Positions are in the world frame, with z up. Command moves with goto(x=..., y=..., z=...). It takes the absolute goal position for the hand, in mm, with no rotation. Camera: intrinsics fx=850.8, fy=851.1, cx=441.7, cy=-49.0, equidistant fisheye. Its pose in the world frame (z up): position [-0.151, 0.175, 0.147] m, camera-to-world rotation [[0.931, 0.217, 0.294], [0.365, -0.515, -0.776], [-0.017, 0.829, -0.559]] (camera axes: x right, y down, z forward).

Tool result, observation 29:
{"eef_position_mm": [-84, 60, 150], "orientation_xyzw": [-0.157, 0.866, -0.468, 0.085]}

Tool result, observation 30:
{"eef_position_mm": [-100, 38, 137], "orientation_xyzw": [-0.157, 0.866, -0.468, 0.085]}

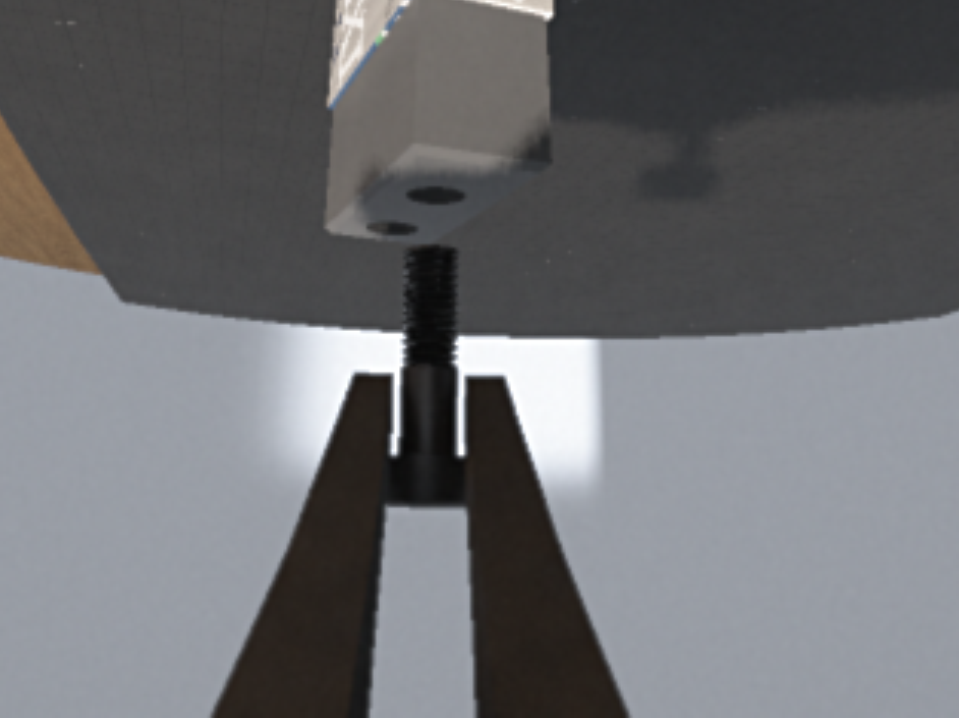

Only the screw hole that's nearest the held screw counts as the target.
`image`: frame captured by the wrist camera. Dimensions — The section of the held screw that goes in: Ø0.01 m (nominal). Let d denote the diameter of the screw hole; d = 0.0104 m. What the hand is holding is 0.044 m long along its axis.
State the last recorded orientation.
[-0.157, 0.866, -0.468, 0.085]
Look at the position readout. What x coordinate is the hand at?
-100 mm
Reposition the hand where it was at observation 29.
goto(x=-84, y=60, z=150)
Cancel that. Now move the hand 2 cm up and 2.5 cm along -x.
goto(x=-125, y=38, z=157)
